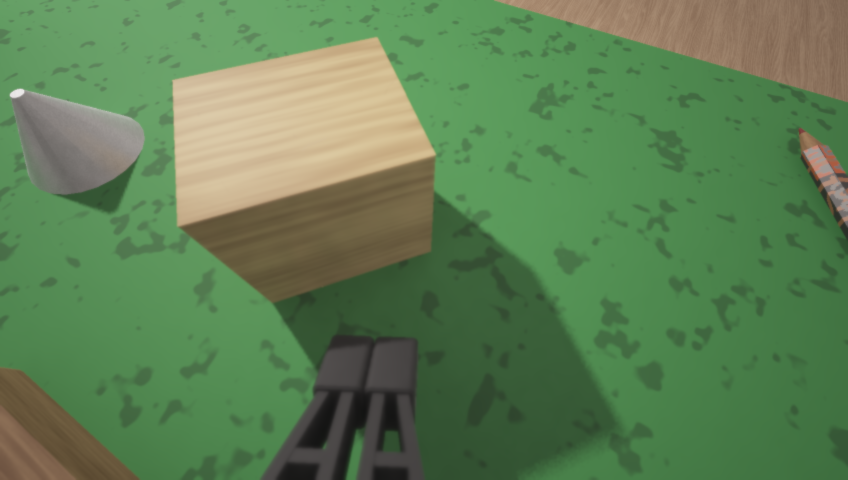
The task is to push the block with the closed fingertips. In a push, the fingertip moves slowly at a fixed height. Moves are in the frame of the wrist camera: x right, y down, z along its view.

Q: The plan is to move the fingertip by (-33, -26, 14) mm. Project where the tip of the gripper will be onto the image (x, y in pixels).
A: (270, 249)

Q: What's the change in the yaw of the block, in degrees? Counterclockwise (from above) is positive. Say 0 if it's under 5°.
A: -18

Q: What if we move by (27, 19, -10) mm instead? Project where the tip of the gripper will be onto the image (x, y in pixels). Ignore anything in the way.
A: (491, 456)

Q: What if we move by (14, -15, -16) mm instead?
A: (433, 305)

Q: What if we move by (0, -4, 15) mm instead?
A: (383, 324)
